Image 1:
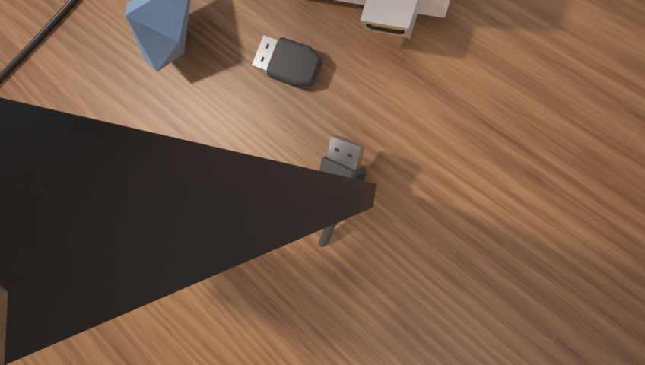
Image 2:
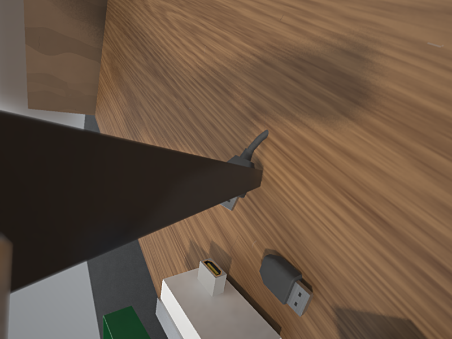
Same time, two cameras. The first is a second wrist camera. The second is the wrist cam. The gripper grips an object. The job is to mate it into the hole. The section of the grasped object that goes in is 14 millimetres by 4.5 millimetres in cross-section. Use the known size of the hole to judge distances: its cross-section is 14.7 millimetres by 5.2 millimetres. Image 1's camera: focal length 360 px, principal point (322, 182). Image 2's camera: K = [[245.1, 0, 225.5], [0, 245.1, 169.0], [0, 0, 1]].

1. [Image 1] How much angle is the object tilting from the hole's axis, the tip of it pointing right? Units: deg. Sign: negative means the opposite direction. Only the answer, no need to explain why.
-4.3
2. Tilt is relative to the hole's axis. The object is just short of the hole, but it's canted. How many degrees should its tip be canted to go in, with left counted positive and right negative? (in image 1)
-4.3°
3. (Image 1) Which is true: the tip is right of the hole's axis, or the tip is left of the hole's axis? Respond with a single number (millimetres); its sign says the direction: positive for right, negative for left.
-1
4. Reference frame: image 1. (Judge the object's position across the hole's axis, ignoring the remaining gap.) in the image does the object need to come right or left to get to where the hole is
right
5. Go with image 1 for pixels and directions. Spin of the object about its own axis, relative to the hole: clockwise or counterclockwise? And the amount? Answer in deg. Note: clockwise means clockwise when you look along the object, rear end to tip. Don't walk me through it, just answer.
18.4° counterclockwise
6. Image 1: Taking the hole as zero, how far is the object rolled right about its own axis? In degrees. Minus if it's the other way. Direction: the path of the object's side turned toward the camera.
-18.4
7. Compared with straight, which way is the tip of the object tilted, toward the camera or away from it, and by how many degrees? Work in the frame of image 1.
Toward the camera, 19.6°
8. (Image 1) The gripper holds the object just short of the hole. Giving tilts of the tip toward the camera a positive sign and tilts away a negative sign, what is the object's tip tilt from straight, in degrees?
+19.6°
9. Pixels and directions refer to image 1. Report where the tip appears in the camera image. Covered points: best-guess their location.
(349, 141)
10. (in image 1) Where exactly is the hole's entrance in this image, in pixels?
(385, 29)
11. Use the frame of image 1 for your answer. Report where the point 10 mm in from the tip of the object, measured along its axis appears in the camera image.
(343, 165)
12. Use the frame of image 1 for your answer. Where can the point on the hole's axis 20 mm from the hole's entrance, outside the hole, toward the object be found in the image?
(369, 82)
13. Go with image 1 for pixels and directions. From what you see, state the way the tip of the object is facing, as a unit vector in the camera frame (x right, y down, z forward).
[0.18, -0.90, -0.39]
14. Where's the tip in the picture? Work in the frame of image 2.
(223, 205)
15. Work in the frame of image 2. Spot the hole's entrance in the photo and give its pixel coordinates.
(213, 267)
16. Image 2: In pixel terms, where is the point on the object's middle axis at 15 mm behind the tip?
(234, 182)
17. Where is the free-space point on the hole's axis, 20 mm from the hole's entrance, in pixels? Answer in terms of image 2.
(217, 239)
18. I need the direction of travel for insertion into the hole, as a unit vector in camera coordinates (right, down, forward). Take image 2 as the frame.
[-0.16, 0.96, 0.25]
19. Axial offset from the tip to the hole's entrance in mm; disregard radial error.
43 mm
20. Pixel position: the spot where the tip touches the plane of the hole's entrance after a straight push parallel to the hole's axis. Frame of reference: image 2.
(212, 268)
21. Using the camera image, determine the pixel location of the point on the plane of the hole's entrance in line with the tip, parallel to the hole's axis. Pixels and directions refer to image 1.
(383, 27)
